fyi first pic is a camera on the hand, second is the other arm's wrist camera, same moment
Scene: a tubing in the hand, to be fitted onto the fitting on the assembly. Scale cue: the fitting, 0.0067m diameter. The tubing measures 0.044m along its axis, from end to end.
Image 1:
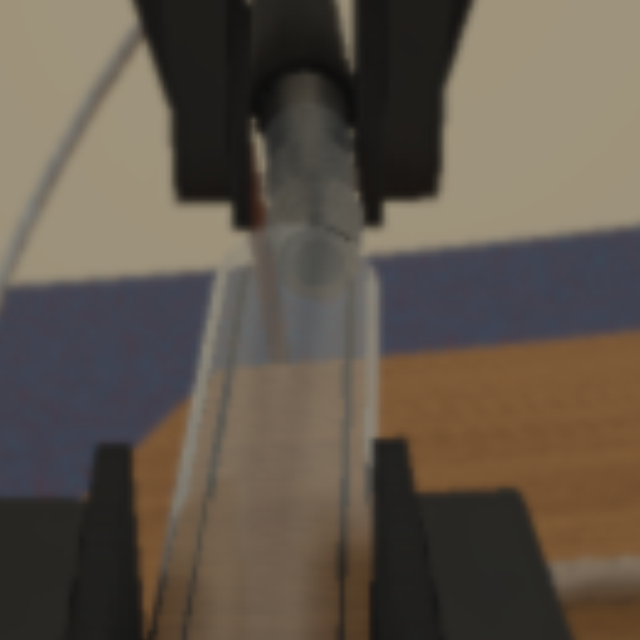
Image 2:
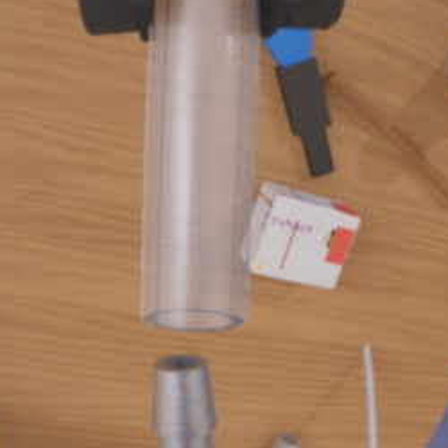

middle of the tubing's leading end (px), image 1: [296, 293]
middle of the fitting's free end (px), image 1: [318, 263]
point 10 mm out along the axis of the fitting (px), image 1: [325, 337]
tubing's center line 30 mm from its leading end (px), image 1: [265, 617]
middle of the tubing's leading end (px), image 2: [193, 319]
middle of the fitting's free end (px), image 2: [180, 362]
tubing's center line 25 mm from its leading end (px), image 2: [203, 51]
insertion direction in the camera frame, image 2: [0.04, 0.96, 0.29]
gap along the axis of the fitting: 4 mm
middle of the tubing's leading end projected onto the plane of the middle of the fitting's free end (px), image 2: [195, 361]
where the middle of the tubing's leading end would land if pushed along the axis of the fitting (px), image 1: [294, 263]
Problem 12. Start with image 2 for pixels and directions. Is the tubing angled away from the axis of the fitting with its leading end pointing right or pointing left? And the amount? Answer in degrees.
left, 4°
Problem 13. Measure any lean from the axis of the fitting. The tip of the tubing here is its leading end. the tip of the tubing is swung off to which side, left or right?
left
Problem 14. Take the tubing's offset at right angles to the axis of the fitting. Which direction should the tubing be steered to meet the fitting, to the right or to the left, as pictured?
It should be steered to the left.
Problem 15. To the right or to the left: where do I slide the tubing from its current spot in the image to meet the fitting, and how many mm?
To the left, 1 mm
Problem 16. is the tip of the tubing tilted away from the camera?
no
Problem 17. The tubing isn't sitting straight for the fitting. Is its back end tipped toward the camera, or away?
Away
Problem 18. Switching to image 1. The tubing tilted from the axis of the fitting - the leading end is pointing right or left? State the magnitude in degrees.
right, 5°
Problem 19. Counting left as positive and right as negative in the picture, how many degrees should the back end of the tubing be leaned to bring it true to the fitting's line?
-5°
